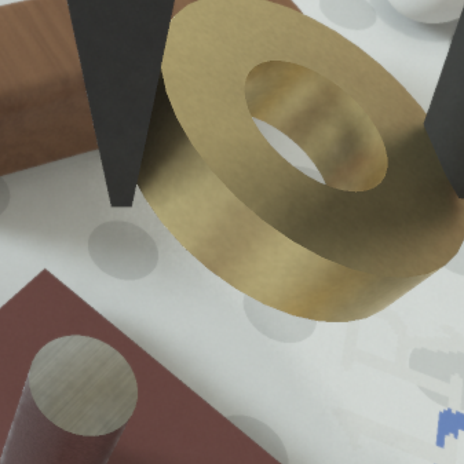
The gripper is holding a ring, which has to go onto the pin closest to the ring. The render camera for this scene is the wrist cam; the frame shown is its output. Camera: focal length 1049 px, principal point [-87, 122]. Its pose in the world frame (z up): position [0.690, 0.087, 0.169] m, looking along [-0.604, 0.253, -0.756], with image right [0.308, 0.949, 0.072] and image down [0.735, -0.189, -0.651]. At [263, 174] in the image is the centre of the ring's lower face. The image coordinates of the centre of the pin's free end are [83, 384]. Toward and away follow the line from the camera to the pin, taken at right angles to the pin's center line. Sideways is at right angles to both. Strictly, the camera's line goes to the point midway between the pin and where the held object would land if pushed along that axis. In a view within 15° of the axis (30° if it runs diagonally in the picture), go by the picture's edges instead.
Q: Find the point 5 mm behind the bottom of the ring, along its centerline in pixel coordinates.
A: [290, 148]

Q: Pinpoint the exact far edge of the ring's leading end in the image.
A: [295, 86]

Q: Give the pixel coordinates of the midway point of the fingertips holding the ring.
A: [281, 170]

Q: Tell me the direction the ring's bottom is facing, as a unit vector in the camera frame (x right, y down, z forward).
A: [-0.36, 0.61, 0.70]

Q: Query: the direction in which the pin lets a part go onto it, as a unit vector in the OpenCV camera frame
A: [-0.07, 0.65, 0.76]

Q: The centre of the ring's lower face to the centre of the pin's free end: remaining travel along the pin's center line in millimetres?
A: 35.9 mm

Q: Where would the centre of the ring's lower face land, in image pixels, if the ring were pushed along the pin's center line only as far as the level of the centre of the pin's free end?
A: [181, 329]

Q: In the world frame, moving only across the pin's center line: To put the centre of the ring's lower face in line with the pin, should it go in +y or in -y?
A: -y

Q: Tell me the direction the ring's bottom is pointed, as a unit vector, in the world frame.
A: [-0.09, -0.28, -0.96]

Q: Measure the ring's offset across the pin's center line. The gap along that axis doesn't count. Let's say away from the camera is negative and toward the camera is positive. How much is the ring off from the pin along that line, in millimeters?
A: -15.4 mm

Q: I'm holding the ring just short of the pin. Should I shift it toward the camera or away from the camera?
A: I should shift it toward the camera.

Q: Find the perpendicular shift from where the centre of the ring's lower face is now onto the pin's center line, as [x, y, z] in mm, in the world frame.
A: [3.9, -17.2, 0.0]

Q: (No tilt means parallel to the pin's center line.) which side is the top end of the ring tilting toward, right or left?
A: right

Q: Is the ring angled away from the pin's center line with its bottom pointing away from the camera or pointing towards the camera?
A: towards

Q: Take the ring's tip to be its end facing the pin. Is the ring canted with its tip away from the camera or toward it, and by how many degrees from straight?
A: Tip toward the camera, 9°
